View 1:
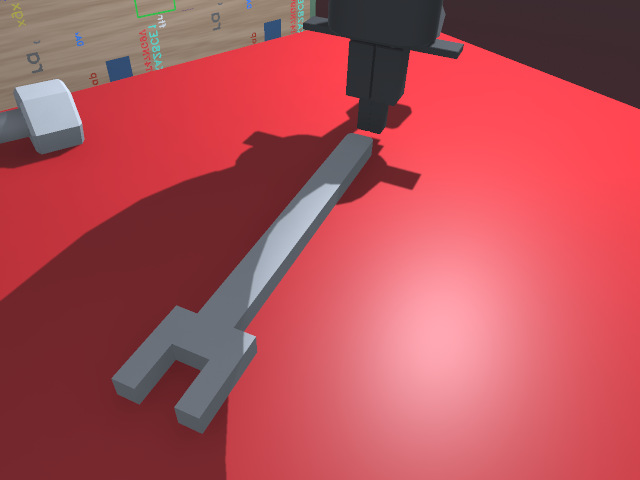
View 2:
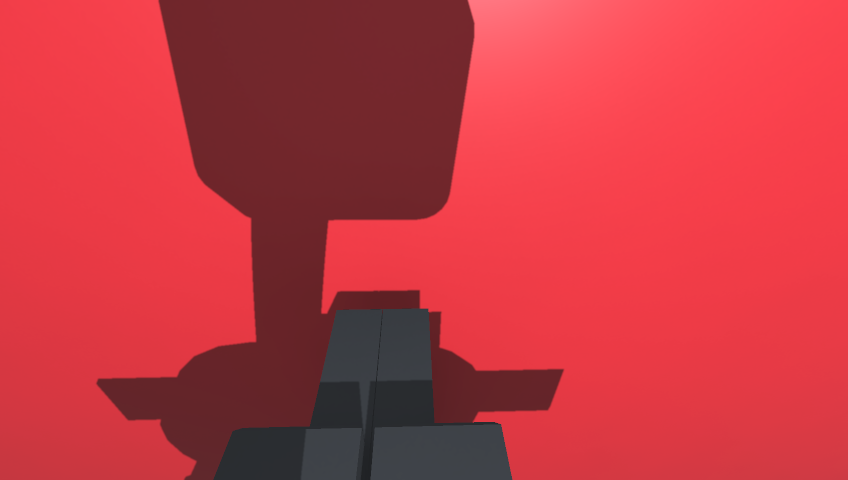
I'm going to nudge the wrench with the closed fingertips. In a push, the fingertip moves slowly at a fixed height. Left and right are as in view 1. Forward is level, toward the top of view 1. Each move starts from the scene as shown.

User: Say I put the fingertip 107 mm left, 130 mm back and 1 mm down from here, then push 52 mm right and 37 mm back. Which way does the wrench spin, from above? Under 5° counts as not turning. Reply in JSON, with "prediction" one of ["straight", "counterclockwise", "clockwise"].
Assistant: {"prediction": "clockwise"}

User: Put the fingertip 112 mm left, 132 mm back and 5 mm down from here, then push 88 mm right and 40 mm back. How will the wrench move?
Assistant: It slides, and turns clockwise by about 30° (seen from above).

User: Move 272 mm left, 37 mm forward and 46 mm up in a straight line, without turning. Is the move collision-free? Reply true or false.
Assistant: true

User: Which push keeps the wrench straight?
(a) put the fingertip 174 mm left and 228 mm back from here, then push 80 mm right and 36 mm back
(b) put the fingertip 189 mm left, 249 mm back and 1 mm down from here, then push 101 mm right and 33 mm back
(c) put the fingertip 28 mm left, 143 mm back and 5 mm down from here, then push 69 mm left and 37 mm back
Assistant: (c)

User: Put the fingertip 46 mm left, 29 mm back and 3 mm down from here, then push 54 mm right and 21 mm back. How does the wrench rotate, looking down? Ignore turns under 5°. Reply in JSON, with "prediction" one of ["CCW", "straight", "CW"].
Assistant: {"prediction": "CW"}
